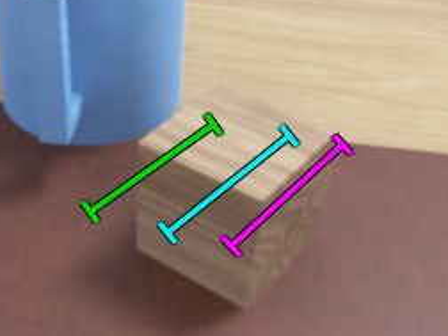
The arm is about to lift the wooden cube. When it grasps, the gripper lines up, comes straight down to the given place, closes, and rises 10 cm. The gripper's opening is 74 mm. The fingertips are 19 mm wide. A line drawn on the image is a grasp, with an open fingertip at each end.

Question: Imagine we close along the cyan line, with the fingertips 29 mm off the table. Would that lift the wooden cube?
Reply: Yes.
